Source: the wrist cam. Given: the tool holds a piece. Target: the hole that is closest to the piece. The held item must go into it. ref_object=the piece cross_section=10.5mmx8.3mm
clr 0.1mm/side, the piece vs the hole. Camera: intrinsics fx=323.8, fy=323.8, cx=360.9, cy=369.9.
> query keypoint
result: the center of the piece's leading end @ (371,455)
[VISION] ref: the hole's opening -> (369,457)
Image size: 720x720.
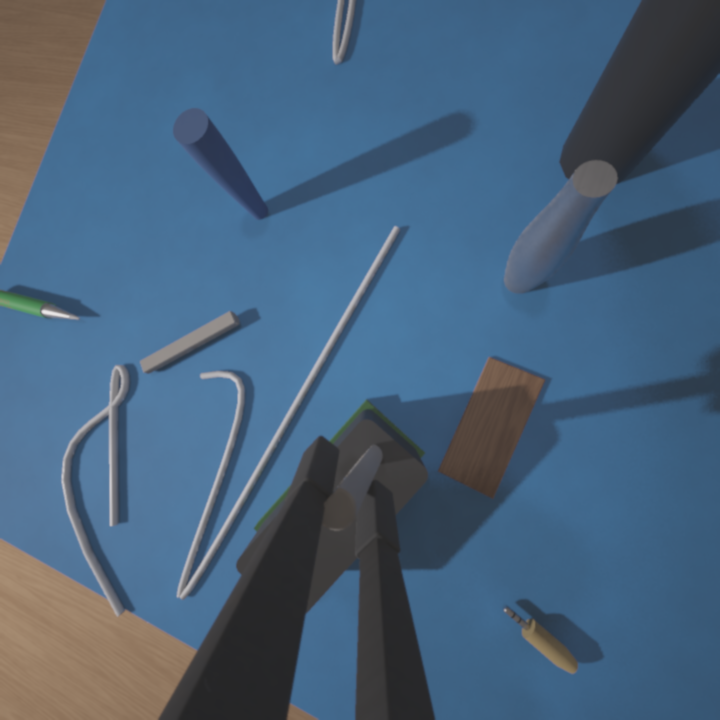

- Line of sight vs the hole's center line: 16°
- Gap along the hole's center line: 0.5 mm
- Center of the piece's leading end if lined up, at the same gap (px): (369,457)
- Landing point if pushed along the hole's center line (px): (371,454)

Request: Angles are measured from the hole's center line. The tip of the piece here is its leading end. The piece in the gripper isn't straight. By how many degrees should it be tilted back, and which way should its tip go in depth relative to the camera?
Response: 5°, tip toward the camera

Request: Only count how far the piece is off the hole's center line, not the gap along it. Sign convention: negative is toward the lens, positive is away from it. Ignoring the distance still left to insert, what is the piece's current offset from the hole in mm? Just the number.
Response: -1.2

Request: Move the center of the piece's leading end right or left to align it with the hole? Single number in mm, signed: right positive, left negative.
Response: -1.0

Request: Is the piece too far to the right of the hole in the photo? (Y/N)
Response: Y

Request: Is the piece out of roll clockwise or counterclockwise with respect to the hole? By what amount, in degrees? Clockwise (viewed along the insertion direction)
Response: 0°

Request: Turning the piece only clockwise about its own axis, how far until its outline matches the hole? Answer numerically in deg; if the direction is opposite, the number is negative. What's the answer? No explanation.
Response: 0

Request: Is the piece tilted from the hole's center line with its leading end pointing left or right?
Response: Right

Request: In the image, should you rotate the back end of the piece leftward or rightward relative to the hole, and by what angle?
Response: Rightward, 7°
